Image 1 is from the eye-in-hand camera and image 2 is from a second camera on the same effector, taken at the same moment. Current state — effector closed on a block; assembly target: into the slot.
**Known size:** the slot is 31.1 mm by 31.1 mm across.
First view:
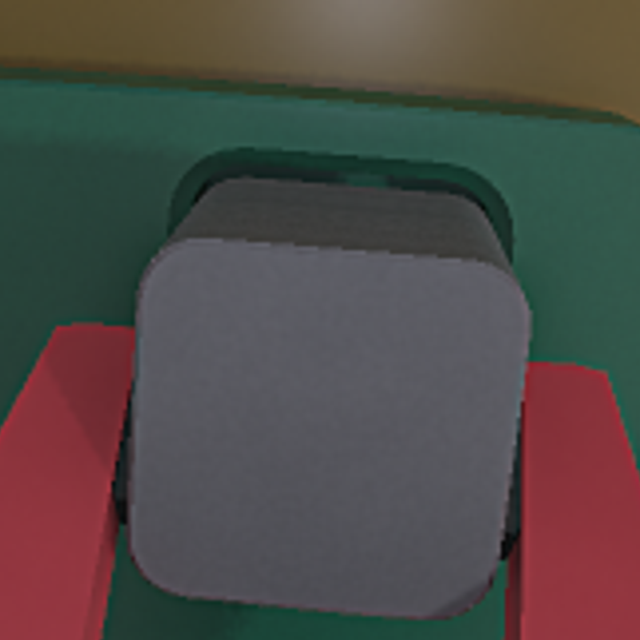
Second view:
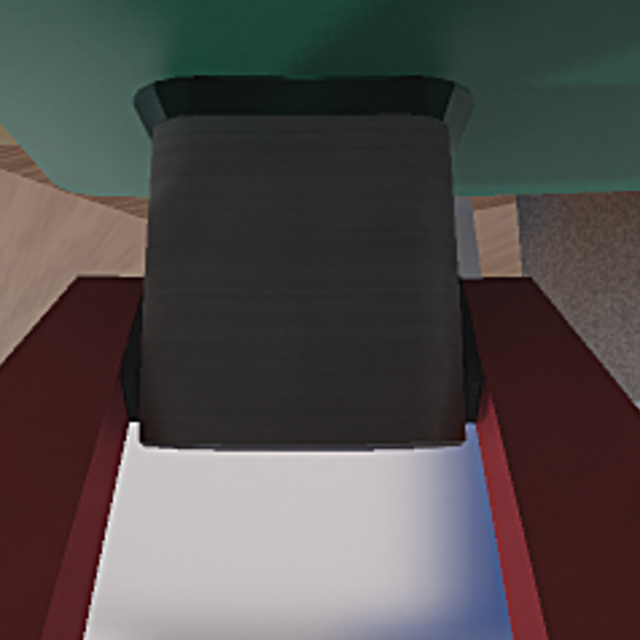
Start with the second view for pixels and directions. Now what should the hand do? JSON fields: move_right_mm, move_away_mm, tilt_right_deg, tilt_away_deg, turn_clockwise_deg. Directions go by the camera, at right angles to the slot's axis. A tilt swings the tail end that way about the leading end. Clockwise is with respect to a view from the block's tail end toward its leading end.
{"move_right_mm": 0.3, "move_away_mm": 0.0, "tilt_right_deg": 0, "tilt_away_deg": 0, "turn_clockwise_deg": 0}
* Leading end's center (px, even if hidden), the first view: (335, 332)
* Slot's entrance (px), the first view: (333, 325)
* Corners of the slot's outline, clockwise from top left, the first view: (190, 163), (499, 187), (466, 479), (174, 452)
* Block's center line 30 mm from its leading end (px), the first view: (322, 433)
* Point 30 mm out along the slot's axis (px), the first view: (322, 422)
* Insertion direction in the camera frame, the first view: [0.14, -0.19, 0.97]
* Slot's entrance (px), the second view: (305, 141)
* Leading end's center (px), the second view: (302, 162)
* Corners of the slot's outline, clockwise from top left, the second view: (142, 84), (463, 83), (427, 182), (187, 183)
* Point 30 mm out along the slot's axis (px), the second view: (305, 412)
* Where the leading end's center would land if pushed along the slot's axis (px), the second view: (302, 141)
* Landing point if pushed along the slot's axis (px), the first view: (335, 325)
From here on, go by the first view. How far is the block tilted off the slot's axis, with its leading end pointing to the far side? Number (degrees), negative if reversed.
0
